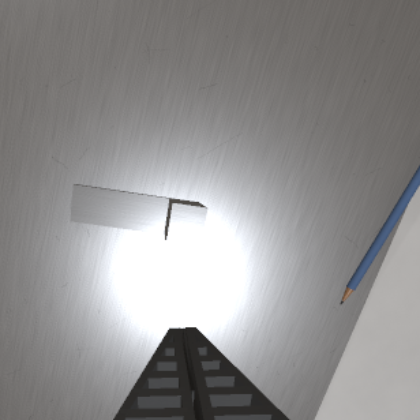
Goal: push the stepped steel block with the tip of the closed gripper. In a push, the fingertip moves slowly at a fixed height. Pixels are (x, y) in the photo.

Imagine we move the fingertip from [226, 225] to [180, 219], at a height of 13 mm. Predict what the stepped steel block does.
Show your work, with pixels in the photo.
In the photo, it goes mostly left.
The center of mass is at [158, 216].
The push's line passes through the center of mass.
Pushing left, through the center of mass, slides it with almost no turn.
Answer: It slides along with almost no turn.
